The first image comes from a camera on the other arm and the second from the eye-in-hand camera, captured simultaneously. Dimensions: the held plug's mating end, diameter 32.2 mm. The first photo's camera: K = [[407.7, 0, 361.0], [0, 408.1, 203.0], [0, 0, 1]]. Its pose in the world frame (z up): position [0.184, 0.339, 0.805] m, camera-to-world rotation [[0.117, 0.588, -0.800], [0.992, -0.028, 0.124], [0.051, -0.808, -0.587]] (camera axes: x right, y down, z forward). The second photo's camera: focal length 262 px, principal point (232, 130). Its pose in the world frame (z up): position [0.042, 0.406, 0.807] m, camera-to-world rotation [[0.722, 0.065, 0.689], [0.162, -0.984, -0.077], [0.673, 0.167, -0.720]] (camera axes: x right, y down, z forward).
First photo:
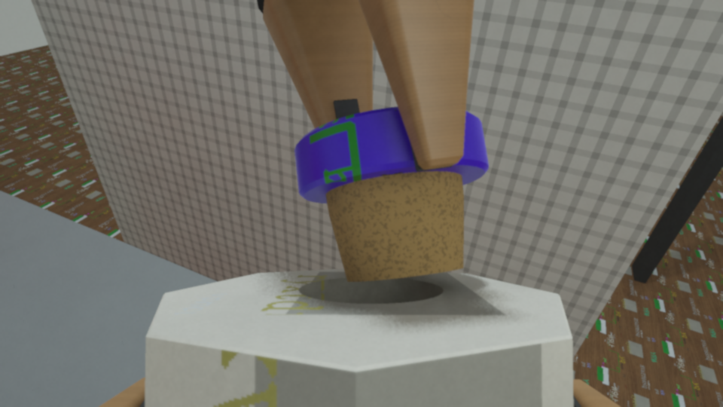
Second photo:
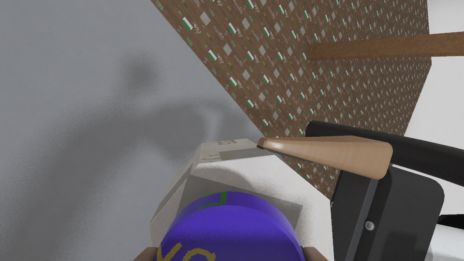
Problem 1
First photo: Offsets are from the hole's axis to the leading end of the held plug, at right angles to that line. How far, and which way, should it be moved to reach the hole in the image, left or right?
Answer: 7.8 mm left
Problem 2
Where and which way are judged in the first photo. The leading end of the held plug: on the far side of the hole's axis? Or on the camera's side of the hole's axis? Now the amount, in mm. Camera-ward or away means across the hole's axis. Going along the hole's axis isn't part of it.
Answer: 3.3 mm to the far side
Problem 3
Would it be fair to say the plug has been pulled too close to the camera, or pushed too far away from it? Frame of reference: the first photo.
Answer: pushed
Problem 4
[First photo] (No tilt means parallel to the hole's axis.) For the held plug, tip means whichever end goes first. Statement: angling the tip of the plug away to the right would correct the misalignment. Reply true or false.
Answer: false
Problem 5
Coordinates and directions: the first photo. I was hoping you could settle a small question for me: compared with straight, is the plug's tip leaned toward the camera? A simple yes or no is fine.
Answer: Yes
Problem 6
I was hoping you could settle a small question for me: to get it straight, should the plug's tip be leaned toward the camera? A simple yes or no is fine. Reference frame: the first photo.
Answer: No
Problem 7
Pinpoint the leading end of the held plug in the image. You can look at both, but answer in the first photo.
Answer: (404, 274)
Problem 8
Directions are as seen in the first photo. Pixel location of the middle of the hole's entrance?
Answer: (370, 288)
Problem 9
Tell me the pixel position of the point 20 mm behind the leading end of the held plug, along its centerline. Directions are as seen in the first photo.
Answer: (393, 190)
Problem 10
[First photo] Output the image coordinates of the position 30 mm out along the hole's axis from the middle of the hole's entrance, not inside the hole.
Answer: (370, 156)
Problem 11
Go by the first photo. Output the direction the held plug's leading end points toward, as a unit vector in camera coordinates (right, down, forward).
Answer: [0.12, 0.98, -0.14]
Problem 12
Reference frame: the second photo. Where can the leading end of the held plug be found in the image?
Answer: (233, 223)
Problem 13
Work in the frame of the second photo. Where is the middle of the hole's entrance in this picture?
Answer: (233, 240)
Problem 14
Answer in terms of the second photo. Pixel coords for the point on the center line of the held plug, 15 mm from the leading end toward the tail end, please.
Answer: (231, 244)
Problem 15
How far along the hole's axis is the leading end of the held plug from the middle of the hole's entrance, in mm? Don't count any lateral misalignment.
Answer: 2.7 mm
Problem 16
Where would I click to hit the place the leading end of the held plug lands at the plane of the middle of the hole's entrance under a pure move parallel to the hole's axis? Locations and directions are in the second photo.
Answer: (232, 220)
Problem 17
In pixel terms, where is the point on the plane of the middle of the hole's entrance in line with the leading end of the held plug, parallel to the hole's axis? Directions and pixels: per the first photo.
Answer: (404, 286)
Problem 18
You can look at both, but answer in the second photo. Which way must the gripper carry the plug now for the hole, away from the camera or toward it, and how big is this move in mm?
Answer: Away from the camera, 8.4 mm.
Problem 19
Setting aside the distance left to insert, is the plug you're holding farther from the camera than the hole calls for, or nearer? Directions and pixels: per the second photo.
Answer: Nearer
